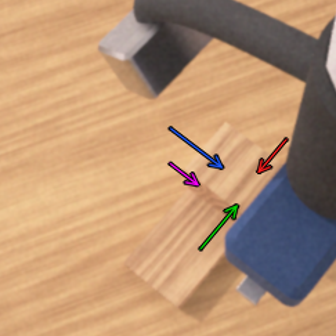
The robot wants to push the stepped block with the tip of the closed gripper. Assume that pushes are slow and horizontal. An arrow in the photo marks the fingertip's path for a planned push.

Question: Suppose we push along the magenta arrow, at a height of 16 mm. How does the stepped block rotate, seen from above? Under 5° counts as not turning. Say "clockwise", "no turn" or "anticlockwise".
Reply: no turn
